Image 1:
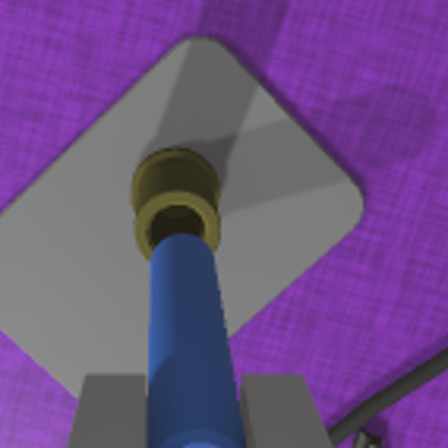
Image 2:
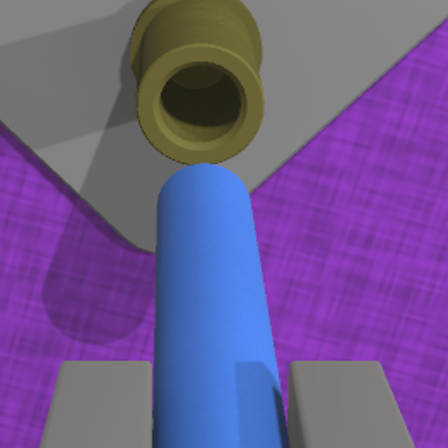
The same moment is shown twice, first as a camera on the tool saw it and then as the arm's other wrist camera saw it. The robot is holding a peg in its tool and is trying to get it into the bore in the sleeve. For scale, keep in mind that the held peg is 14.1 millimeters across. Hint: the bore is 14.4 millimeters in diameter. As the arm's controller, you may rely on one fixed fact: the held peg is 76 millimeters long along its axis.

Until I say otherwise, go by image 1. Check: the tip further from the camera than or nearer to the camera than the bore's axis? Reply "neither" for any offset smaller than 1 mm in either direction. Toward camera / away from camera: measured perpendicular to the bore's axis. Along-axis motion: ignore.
Nearer
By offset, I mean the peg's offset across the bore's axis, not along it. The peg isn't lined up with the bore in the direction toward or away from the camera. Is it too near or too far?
Too near
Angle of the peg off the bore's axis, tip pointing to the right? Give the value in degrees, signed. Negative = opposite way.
0
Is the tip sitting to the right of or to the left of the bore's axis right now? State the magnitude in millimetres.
0.6 mm right
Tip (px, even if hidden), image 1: [182, 262]
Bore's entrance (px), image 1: [177, 232]
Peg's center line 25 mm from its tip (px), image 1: [186, 312]
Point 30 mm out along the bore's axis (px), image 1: [180, 278]
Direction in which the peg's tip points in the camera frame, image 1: [0.00, -0.23, 0.97]
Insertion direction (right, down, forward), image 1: [0.00, -0.23, 0.97]
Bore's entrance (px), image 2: [200, 106]
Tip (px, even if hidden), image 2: [203, 204]
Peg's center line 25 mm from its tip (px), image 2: [209, 281]
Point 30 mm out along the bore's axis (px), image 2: [205, 171]
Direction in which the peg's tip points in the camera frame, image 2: [0.00, -0.25, 0.97]
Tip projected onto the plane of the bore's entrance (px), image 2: [198, 131]
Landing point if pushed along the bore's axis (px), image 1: [179, 215]
